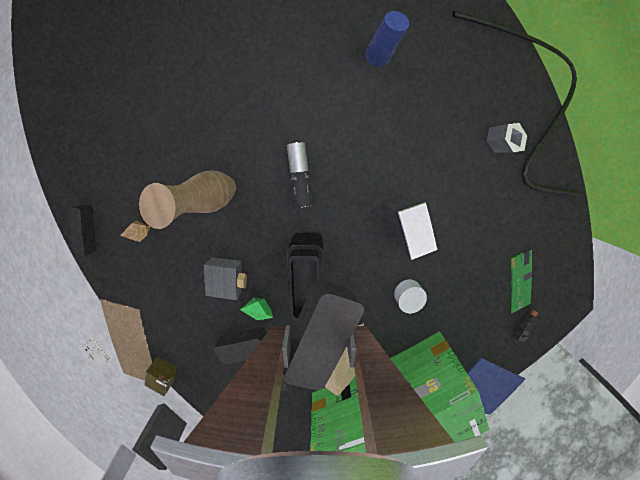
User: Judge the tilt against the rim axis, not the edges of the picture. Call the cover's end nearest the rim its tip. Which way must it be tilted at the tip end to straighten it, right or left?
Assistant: right

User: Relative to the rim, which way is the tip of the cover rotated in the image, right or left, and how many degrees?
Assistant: Left, 9 degrees

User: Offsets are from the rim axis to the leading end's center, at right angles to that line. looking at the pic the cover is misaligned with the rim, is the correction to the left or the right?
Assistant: to the left

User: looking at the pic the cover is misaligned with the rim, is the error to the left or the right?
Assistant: to the right

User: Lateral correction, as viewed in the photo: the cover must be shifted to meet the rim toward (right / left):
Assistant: Left

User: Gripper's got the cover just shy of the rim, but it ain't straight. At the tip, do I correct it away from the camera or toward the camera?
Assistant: Toward

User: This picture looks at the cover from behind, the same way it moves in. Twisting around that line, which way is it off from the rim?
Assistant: Clockwise.

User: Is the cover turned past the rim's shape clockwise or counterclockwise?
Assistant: clockwise

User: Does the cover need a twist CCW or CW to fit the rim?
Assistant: It needs a 23° twist CCW.

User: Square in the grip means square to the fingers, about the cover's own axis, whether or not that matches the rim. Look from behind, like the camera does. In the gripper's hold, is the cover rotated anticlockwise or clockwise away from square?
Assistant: It's rotated clockwise by 23 degrees.
